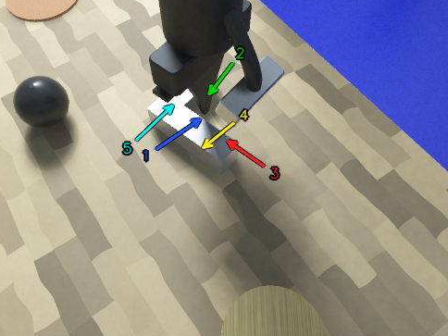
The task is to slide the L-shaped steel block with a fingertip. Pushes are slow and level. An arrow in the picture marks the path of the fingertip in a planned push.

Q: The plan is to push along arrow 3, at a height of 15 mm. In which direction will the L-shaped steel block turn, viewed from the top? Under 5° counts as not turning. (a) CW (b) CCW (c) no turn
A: c

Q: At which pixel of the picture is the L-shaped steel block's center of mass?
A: (192, 117)

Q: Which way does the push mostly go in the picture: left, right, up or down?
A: left

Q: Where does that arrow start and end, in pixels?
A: From (263, 165) to (228, 141)
